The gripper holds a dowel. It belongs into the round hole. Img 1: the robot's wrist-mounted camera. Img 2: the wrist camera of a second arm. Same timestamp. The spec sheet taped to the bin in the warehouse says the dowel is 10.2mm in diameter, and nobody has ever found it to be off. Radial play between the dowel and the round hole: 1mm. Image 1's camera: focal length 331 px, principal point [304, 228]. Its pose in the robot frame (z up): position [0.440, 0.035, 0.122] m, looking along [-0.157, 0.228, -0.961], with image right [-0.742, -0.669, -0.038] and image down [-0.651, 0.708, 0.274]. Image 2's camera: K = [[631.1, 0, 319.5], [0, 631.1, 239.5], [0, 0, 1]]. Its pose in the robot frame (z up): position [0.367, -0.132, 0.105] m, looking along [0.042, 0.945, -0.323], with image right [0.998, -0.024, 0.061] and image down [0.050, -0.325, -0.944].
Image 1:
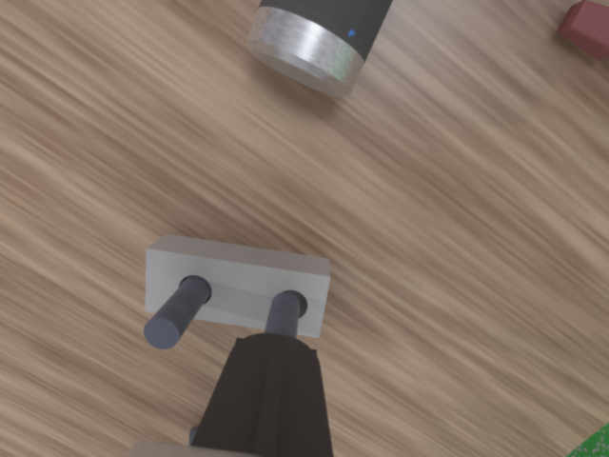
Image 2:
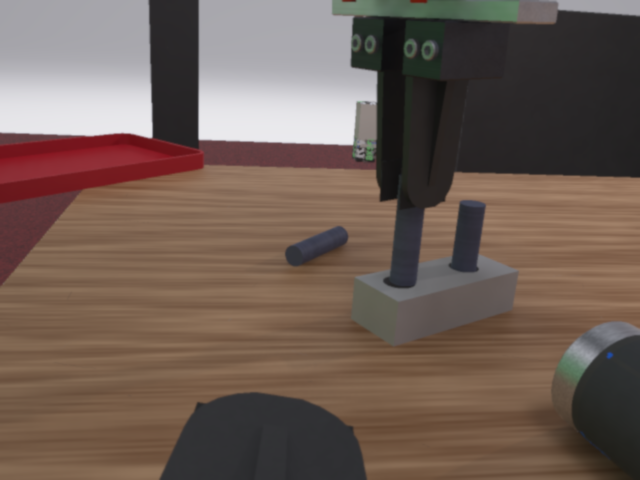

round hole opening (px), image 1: [290, 305]
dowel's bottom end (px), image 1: [285, 304]
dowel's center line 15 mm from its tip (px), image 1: [281, 328]
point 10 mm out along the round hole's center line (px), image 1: [288, 320]
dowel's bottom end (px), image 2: [402, 280]
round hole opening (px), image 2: [399, 282]
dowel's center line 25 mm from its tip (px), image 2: [409, 217]
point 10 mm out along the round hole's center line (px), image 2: [401, 257]
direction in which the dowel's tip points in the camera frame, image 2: [-0.06, 0.94, 0.33]
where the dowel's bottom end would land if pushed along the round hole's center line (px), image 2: [402, 281]
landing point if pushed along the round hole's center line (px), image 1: [285, 304]
